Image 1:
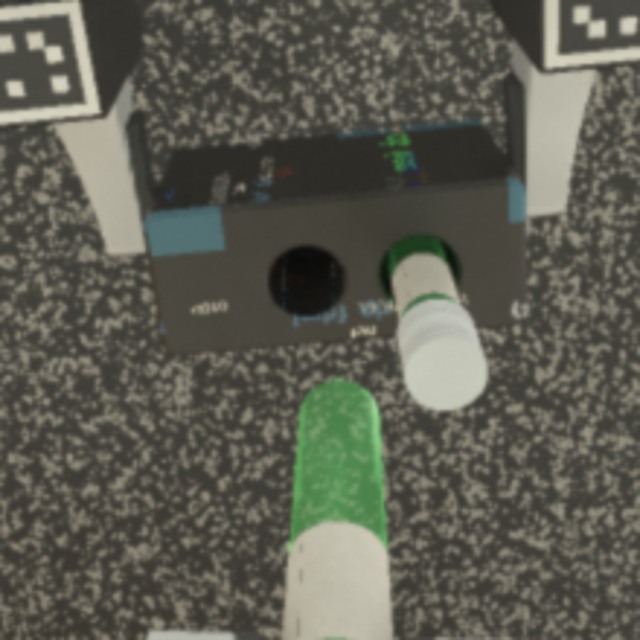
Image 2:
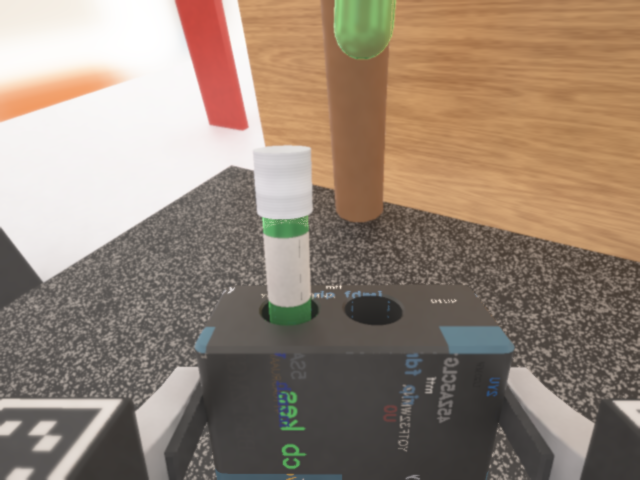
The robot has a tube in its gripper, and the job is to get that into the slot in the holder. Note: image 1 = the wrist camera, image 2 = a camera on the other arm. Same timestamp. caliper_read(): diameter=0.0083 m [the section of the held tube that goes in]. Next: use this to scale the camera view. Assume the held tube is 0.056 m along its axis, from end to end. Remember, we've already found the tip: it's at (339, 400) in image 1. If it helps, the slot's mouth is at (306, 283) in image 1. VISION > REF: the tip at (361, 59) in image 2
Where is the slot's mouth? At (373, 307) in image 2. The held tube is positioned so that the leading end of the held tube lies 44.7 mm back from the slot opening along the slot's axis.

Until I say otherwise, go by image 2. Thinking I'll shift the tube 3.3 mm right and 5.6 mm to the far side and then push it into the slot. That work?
Not yet. Tilt the tube's tail end 2.1 degrees left, pivoting on its tip. Then make that move, and push it straight in.
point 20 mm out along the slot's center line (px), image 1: (307, 344)
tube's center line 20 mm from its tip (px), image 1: (338, 509)
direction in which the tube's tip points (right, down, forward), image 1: [0.05, -0.40, 0.91]
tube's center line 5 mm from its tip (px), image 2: (364, 19)
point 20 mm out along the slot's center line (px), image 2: (377, 212)
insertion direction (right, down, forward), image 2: [0.02, 0.93, 0.36]
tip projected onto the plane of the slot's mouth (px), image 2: (355, 322)
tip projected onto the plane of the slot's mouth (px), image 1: (329, 248)
